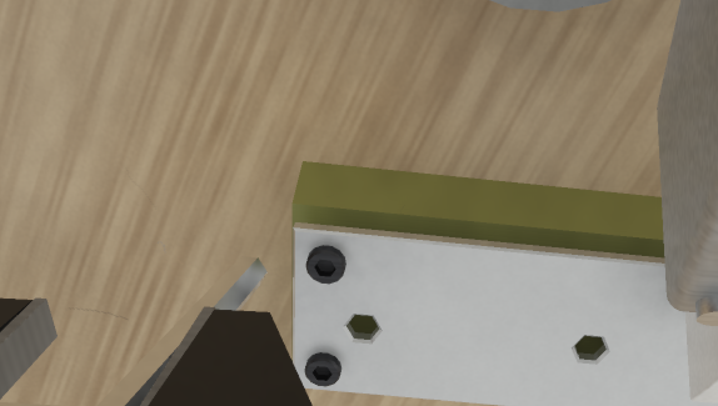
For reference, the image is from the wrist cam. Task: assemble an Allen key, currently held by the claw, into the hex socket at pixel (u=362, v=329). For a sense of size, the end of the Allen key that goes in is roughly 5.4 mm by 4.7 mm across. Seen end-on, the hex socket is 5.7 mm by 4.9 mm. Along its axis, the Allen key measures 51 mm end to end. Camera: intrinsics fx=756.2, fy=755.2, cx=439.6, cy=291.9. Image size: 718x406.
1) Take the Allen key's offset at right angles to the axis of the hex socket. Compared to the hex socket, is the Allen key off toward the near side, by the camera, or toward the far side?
Toward the near side, 7.1 mm.
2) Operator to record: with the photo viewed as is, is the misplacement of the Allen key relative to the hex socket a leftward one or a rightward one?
Leftward
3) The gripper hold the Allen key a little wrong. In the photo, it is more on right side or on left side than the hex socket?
Left side
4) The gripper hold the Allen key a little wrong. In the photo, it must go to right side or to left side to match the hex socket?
Right side
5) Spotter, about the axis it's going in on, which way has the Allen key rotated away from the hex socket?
Counterclockwise
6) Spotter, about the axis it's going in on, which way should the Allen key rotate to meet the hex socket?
Clockwise
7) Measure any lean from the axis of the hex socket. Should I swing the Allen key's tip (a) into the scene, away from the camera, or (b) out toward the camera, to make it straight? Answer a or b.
b
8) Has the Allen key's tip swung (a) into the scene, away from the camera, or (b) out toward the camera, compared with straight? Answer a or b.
a
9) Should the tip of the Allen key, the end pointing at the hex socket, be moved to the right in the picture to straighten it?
No
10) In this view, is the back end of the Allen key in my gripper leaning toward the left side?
Yes
